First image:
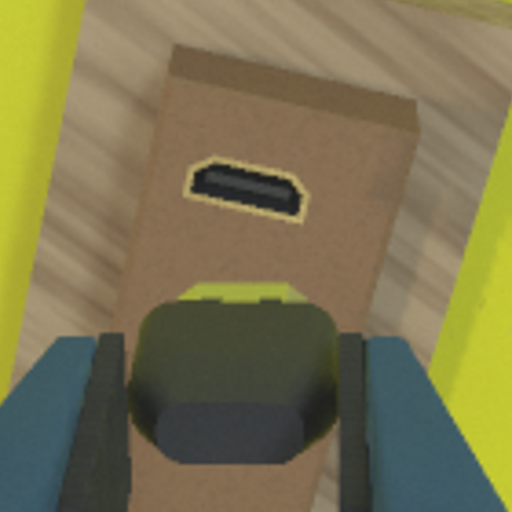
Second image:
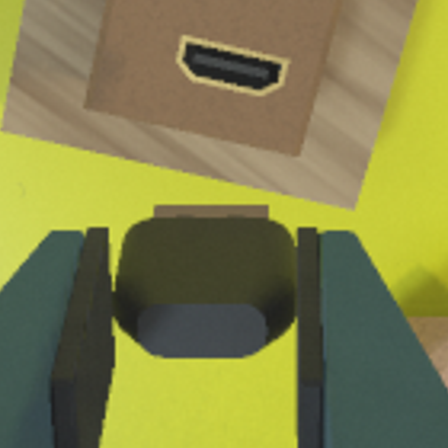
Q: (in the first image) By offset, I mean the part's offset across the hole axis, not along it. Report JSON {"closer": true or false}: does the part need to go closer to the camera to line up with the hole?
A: {"closer": false}

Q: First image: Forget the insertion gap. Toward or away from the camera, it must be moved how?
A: Away from the camera

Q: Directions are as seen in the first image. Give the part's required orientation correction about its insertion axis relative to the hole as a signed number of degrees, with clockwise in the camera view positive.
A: 14°

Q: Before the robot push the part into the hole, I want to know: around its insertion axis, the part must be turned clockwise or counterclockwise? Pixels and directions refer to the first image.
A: Clockwise

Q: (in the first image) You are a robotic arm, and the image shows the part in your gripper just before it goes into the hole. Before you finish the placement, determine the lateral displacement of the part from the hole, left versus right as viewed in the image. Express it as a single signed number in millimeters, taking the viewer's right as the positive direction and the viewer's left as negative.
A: +1 mm

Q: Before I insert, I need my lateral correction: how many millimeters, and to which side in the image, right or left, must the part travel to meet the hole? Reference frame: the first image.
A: 1 mm, left

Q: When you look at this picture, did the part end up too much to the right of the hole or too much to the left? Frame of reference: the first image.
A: right
